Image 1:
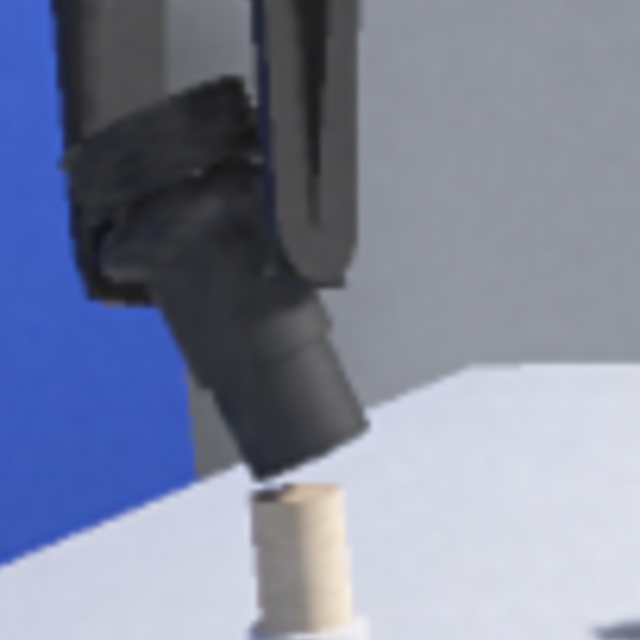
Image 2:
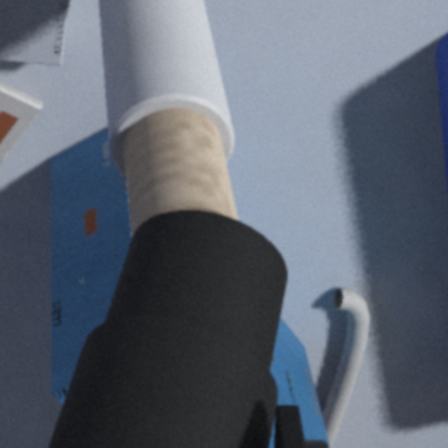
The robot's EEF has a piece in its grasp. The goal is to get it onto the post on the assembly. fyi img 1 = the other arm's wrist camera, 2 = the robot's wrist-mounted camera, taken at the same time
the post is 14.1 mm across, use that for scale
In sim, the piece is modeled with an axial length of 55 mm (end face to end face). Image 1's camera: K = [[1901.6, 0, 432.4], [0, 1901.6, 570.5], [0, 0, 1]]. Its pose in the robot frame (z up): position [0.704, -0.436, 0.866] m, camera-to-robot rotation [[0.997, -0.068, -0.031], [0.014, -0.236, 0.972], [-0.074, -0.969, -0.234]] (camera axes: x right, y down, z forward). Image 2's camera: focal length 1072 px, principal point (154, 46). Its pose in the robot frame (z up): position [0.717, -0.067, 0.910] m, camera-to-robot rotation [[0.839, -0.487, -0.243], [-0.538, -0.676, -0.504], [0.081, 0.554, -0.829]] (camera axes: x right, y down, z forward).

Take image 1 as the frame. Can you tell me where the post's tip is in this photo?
(294, 491)

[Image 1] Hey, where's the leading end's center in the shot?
(313, 456)

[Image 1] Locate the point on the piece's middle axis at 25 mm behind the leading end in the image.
(239, 304)

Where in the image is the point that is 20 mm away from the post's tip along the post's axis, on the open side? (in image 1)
(282, 359)

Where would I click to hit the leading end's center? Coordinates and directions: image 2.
(208, 260)

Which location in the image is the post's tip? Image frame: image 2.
(187, 248)

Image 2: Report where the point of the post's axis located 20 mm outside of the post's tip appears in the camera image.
(206, 375)

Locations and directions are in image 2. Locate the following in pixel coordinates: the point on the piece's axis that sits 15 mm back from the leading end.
(180, 368)

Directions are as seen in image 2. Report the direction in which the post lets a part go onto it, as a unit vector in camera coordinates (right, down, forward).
[-0.08, -0.55, 0.83]

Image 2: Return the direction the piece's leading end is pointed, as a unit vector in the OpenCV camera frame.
[0.25, -0.66, 0.71]

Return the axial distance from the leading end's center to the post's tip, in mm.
5.0

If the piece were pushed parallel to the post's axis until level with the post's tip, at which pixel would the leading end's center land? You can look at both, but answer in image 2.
(203, 231)

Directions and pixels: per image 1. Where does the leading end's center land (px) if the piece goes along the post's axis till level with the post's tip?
(316, 488)

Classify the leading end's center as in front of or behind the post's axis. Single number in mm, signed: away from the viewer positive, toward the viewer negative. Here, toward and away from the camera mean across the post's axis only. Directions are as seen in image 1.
0.9

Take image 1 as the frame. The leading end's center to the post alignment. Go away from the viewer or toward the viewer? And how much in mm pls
0.9 mm toward

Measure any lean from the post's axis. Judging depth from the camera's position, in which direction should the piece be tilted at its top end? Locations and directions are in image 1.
Toward the camera's position

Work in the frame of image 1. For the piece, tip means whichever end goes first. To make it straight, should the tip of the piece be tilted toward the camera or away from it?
The tip should be tilted 5° away from the camera.

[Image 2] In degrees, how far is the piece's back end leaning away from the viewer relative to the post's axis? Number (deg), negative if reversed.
7

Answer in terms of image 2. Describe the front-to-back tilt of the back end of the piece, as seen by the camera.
Leaning away from the camera
